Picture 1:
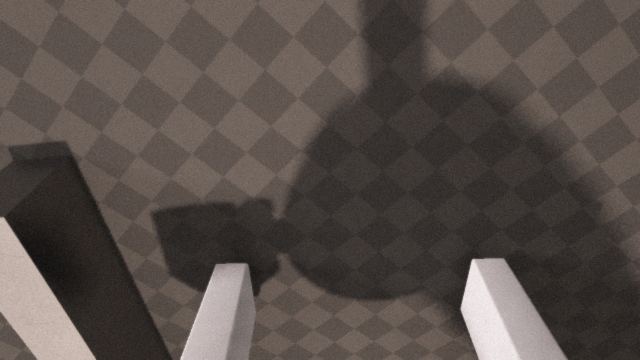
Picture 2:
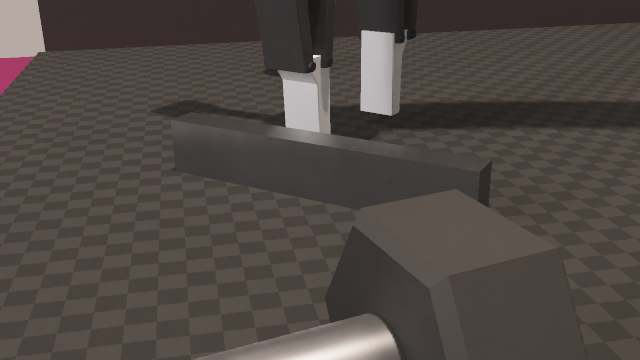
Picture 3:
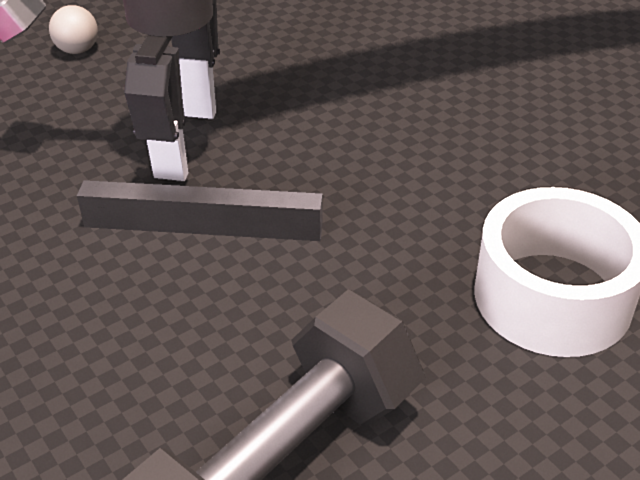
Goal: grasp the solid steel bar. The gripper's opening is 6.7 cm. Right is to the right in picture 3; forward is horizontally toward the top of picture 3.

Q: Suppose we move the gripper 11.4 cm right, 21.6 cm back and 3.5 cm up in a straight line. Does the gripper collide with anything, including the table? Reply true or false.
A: true
